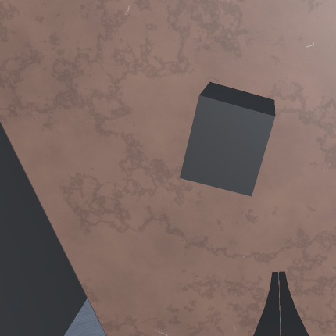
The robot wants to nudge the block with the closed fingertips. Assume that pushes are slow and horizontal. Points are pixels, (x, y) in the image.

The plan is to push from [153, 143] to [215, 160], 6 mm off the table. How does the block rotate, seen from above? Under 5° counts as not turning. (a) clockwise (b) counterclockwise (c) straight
b
